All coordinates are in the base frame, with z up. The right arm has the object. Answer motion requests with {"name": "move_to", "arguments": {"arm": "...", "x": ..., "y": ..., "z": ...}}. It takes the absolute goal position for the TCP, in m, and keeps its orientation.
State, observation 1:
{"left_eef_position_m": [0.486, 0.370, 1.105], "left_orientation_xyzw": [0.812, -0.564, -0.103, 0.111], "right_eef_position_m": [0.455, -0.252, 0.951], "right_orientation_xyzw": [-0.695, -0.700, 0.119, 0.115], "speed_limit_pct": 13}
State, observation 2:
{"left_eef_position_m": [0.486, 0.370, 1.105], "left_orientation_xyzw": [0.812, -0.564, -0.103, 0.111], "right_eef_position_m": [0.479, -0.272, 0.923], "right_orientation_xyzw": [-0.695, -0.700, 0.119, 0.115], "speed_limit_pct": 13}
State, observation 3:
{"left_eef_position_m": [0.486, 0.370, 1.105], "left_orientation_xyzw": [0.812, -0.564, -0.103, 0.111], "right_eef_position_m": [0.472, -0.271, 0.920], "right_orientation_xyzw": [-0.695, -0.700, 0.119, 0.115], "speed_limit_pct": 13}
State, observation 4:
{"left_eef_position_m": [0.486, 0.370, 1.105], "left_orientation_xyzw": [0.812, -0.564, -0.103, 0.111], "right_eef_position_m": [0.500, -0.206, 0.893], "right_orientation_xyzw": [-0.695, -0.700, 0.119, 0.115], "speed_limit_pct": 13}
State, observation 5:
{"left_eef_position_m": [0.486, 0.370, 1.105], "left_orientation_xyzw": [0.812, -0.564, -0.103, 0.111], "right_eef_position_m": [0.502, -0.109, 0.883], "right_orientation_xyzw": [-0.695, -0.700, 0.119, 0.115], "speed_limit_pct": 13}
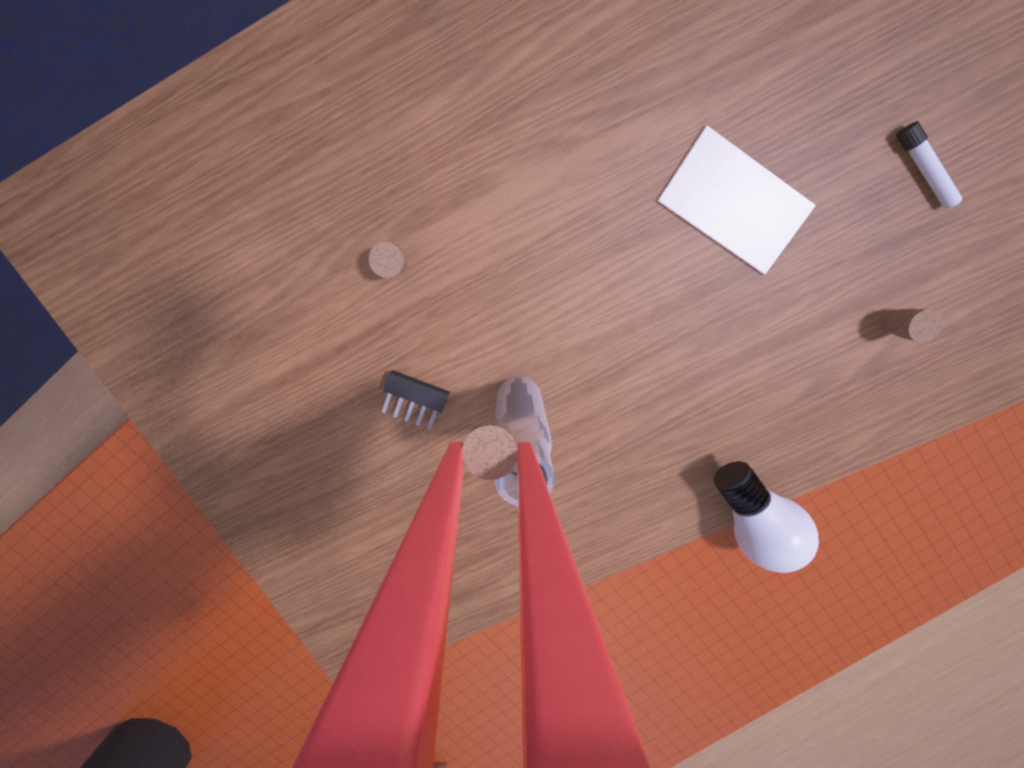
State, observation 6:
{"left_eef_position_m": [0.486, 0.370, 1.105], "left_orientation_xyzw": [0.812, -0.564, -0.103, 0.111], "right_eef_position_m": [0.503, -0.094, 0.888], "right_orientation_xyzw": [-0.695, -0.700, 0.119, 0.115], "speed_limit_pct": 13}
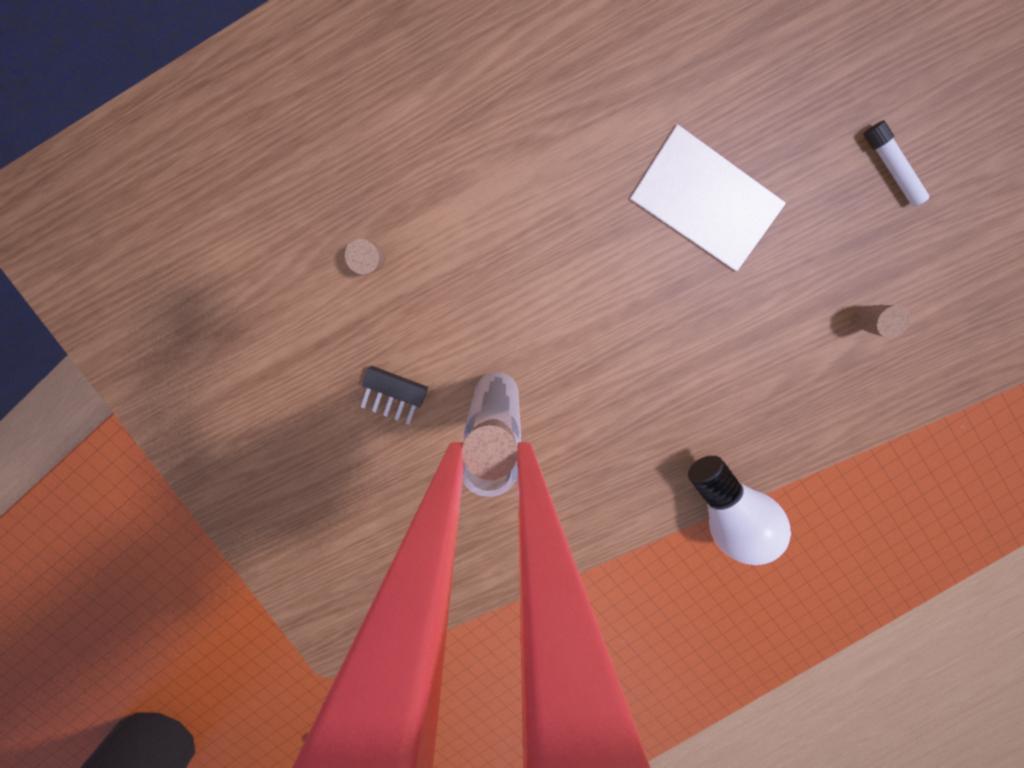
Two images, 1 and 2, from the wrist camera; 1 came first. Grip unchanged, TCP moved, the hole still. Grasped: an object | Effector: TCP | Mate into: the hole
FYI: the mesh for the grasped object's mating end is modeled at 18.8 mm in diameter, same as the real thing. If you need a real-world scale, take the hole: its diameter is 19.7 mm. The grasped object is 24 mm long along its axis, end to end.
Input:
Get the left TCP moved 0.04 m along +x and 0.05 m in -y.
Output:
{"name": "move_to", "arguments": {"arm": "left", "x": 0.526, "y": 0.320, "z": 1.105}}
